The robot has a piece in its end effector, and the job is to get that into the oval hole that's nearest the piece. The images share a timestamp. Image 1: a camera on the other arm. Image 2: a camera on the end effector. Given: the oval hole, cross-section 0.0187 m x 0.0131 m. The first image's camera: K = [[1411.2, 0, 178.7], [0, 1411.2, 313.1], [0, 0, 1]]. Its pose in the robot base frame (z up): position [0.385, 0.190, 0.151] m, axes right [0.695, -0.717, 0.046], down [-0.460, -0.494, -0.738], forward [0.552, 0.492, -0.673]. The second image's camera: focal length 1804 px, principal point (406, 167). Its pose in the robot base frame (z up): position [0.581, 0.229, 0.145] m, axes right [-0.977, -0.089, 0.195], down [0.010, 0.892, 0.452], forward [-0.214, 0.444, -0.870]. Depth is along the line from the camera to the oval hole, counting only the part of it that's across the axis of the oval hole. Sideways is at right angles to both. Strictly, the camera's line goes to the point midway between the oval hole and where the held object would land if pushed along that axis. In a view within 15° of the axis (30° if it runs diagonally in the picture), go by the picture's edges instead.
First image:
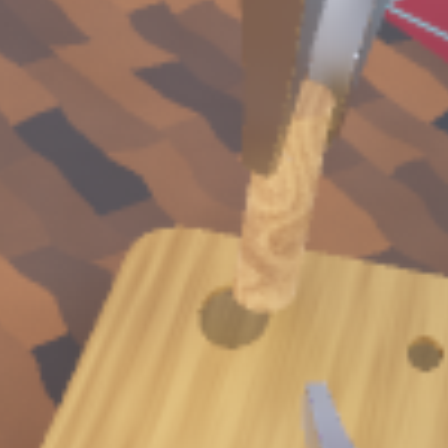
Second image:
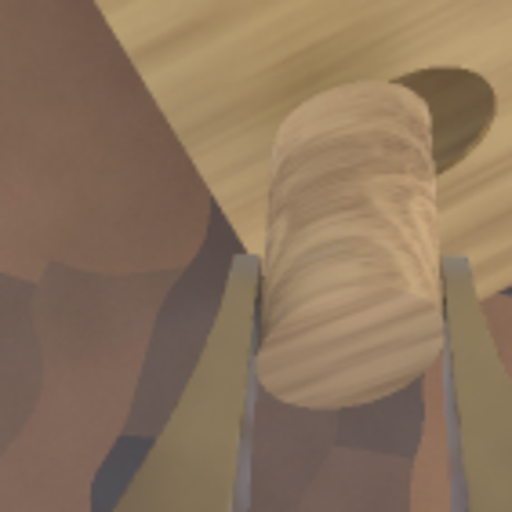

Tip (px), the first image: (264, 287)
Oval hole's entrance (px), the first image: (234, 314)
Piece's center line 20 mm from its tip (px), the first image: (281, 194)
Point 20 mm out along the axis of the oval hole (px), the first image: (242, 231)
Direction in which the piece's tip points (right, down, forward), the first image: [-0.12, 0.83, 0.54]
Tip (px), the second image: (351, 135)
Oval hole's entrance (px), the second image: (416, 128)
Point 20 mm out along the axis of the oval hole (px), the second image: (456, 216)
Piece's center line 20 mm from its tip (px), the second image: (350, 234)
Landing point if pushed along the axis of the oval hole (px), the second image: (347, 124)
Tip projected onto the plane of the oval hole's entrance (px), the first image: (263, 297)

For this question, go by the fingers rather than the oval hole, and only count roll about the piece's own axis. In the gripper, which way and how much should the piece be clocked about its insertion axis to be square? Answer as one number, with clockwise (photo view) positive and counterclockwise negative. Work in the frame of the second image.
24°

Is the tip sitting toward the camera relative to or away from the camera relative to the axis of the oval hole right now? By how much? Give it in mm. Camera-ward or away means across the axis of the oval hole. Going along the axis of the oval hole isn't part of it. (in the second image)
3.7 mm toward

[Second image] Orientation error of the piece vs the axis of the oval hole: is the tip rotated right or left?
Right

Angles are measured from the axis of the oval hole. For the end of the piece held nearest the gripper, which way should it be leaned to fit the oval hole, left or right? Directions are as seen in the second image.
right
